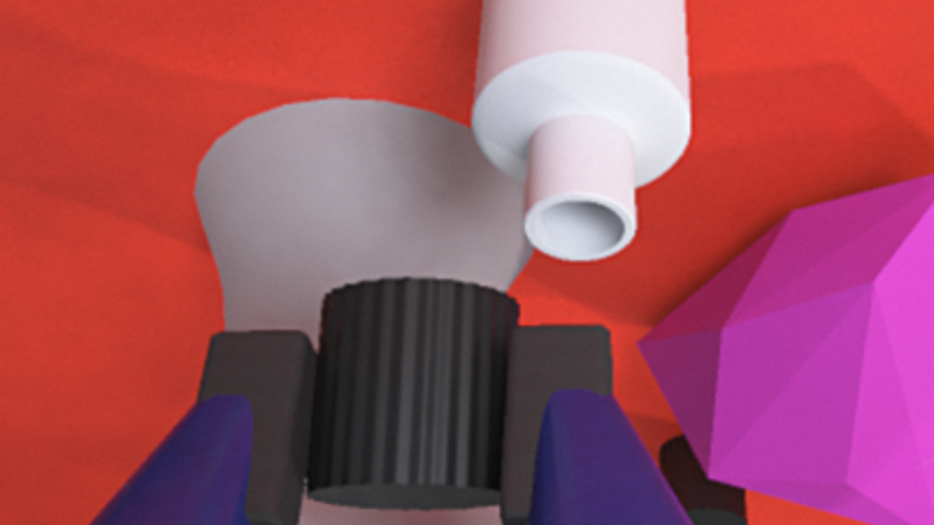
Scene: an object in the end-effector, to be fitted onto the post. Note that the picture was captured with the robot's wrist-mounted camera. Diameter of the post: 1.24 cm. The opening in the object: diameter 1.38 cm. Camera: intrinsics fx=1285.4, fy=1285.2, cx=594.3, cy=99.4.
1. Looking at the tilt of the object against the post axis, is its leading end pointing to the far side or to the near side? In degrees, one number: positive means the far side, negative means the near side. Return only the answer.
-18
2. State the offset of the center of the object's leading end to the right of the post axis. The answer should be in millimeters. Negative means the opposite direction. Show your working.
Leading end at (421, 304), post at (579, 228)
Gap along the axis ≈ 17.6 mm
Pushed straight on, it lands at (439, 161)
Its miss has a component of 144.2 px left
Scale that way ≈ 9.39 px/mm
Offset = 144.2 / 9.39 = 15.4 mm
So: -15.4
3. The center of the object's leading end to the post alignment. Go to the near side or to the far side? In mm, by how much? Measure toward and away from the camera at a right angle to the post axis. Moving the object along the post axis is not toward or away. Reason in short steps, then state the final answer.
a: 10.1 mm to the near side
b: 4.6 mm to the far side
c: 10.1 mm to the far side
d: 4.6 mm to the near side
Leading end at (421, 304), post at (579, 228)
Gap along the axis ≈ 17.6 mm
Pushed straight on, it lands at (439, 161)
Its miss has a component of 58.6 px to the near side
Scale that way ≈ 5.8 px/mm
Offset = 58.6 / 5.8 = 10.1 mm
So: c
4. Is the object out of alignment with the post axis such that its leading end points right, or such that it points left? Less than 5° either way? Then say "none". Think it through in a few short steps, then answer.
Leading end at (421, 304)
10 mm back along its center line: (416, 412)
If it were straight, that would be at (410, 399)
The difference has a component of 4.5 px right
At about 11.19 px/mm, that's 4.5 / 11.19 = 0.4 mm
Its rear end leans asin(0.4 / 10) = 2° that way, so its leading end points left
So: none
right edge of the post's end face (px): (634, 232)
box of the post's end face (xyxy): [523, 194, 634, 261]
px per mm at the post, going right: 9.1
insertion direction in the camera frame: [0.01, -0.74, 0.68]
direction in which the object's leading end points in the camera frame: [0.00, -0.91, 0.41]
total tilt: 18°
